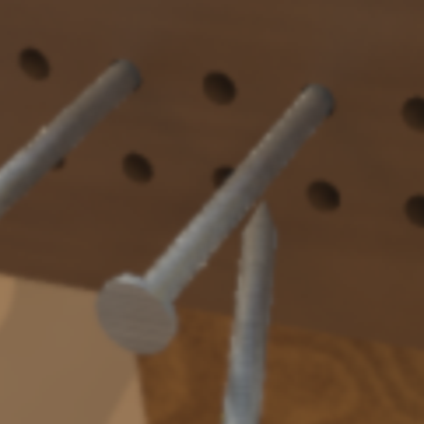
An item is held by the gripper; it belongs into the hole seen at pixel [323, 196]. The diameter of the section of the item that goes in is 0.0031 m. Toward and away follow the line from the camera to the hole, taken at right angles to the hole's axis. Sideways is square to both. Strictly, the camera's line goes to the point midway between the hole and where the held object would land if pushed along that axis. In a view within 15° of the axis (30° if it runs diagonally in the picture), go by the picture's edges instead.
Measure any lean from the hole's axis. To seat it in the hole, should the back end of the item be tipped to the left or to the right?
left
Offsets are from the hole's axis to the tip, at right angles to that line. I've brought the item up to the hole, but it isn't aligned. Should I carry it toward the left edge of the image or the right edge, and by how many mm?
The right edge, 4 mm
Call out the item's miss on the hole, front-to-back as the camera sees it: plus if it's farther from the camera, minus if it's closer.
-3 mm
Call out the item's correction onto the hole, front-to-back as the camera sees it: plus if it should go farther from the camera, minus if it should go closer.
+3 mm
